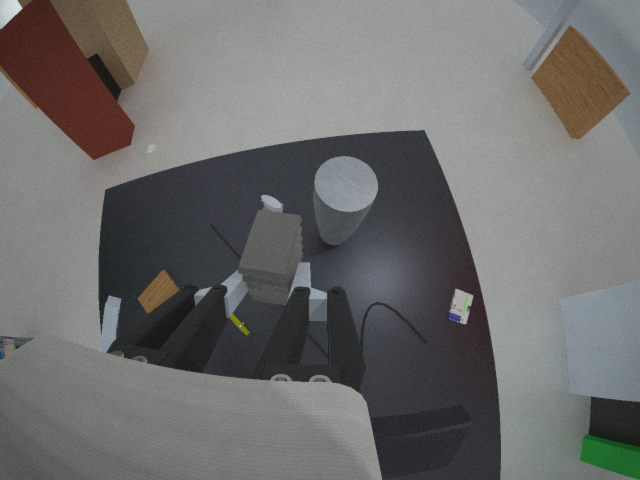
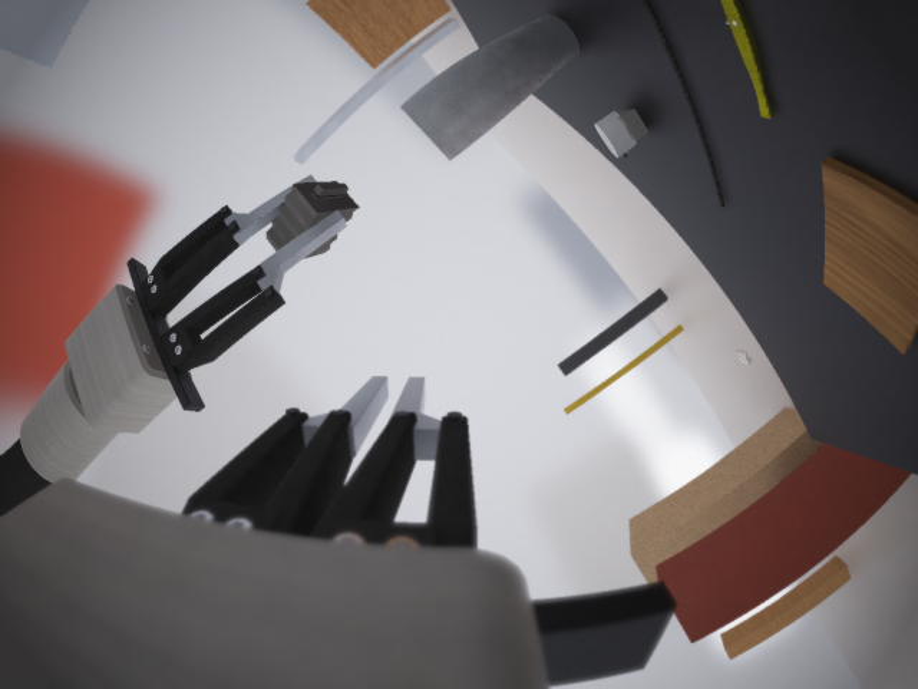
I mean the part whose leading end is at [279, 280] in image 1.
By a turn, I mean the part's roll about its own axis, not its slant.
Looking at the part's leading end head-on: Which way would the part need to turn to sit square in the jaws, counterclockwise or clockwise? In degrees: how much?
clockwise, 9 deg
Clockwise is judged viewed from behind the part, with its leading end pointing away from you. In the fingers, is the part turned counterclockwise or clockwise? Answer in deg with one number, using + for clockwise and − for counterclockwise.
+9
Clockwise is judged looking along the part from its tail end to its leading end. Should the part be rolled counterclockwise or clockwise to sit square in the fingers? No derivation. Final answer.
counterclockwise
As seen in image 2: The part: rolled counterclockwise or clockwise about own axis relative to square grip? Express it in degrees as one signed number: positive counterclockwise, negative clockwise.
+9
